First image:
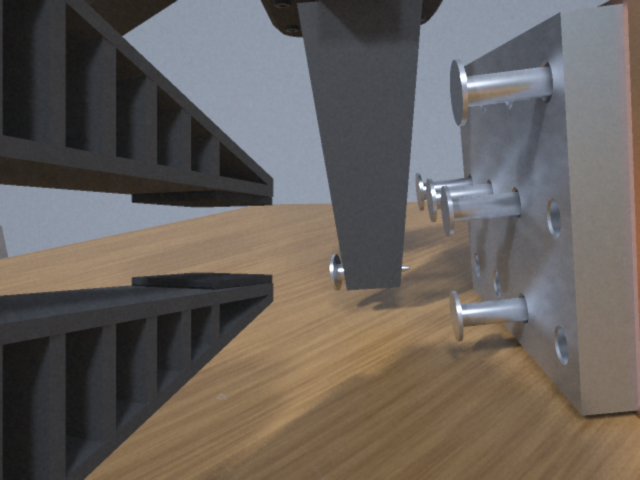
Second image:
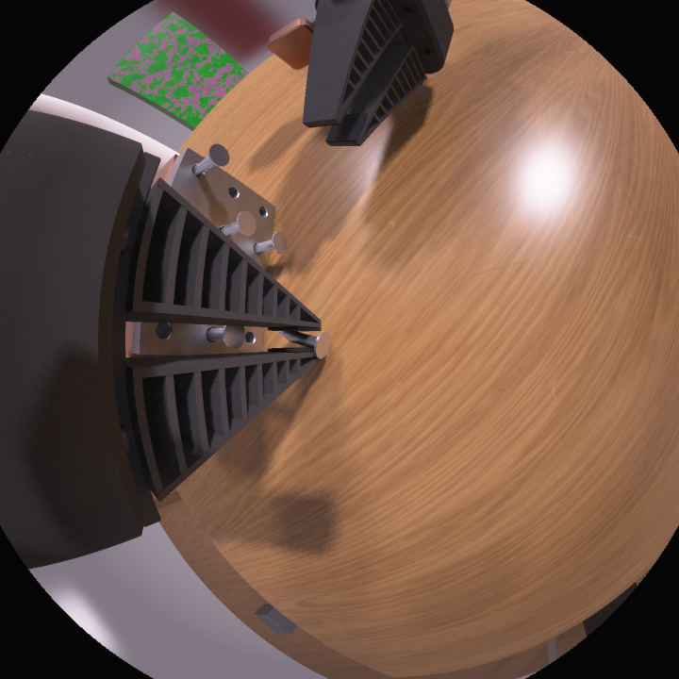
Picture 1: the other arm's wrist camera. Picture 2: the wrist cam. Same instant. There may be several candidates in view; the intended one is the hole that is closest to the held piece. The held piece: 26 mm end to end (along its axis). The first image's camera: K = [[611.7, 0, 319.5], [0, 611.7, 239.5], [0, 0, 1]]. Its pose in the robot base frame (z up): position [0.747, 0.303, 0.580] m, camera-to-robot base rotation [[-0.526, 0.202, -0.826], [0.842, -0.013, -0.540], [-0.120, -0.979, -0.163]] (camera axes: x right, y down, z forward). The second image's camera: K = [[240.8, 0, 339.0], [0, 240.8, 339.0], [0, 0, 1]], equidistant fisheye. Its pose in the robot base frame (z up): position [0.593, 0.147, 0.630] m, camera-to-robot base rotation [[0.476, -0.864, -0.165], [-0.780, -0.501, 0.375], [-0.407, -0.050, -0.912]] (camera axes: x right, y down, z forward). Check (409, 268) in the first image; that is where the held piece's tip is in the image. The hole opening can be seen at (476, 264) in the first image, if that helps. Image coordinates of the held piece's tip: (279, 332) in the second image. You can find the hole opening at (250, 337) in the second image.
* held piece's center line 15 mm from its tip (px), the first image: (366, 270)
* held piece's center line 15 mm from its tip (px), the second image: (303, 339)
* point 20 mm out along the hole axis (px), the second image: (277, 337)
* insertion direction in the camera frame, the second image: [-0.91, 0.00, 0.41]
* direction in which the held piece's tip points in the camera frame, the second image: [-0.88, -0.23, 0.41]
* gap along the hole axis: 22.9 mm
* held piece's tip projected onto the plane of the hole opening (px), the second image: (248, 333)
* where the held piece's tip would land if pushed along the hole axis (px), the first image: (478, 260)
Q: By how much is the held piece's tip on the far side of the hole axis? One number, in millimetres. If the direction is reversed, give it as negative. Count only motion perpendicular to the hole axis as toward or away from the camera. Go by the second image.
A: -1.7
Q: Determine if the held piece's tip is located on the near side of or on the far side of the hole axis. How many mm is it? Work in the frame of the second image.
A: 1.7 mm to the near side
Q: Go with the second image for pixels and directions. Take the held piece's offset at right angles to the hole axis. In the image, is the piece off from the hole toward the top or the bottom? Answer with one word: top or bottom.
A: top
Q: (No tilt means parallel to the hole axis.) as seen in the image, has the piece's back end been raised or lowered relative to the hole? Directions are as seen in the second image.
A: it's been lowered.
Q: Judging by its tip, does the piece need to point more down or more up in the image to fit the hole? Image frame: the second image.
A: down
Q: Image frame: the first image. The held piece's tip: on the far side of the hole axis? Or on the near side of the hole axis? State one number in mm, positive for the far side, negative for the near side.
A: -2.7
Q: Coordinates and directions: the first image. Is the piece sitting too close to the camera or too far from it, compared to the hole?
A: Too close
